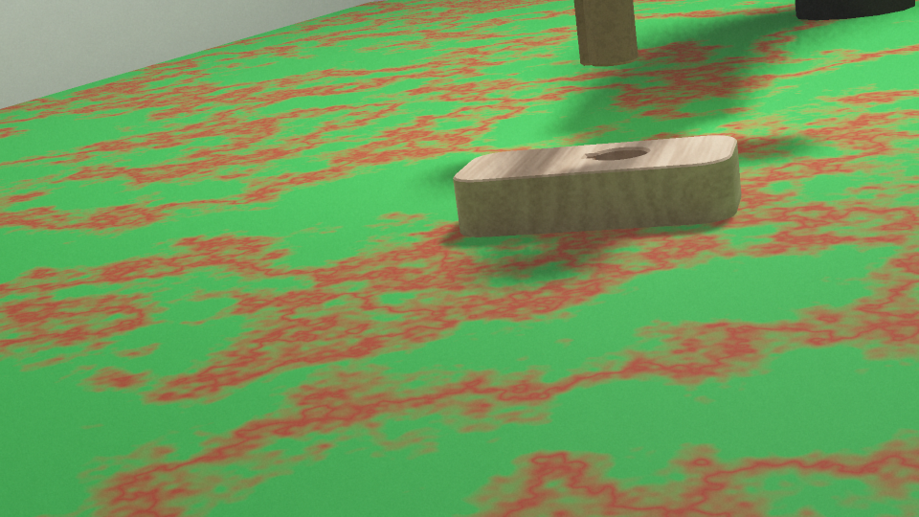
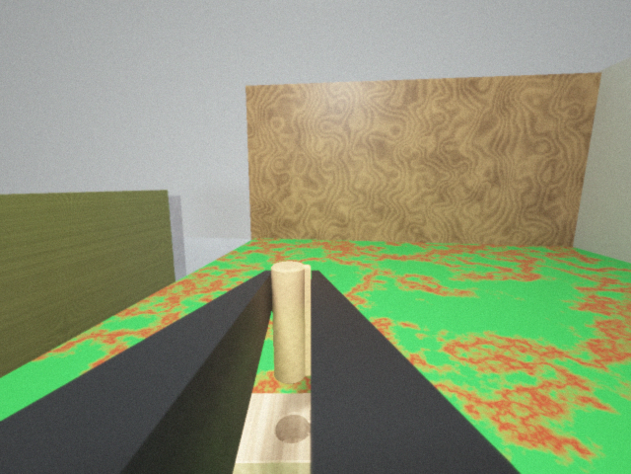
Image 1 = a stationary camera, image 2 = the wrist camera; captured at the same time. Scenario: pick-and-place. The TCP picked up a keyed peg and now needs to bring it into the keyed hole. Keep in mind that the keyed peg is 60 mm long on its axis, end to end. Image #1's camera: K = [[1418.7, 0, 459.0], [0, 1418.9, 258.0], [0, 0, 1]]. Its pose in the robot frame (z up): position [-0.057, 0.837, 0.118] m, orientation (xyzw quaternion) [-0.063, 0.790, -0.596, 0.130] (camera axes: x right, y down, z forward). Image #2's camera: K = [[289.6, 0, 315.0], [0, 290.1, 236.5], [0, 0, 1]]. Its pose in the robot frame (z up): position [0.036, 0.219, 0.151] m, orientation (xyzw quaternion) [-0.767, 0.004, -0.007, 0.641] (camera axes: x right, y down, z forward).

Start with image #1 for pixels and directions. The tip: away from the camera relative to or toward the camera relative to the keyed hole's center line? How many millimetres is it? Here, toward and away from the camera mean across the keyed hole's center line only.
toward, 0.3 mm
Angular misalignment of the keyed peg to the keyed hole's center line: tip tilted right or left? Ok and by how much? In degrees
0°
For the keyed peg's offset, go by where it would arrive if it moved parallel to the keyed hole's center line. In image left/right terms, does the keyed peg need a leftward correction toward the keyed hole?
Yes
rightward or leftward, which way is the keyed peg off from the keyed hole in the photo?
rightward
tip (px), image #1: (613, 62)
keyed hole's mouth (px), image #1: (619, 153)
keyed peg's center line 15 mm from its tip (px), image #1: (609, 18)
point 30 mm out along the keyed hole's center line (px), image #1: (611, 67)
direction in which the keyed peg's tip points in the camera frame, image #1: [0.12, 0.96, 0.26]
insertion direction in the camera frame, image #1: [0.13, 0.96, 0.26]
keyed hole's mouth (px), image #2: (292, 426)
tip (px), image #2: (290, 374)
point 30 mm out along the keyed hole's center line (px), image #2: (292, 377)
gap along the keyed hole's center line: 31.6 mm
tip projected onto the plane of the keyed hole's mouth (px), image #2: (290, 426)
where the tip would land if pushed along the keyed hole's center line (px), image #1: (623, 153)
